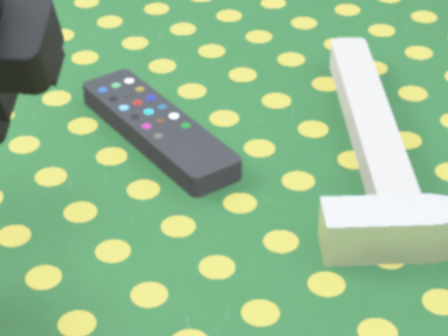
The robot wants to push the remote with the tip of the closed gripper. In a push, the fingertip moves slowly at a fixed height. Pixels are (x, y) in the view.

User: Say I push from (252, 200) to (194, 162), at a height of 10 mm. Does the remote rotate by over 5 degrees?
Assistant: No.
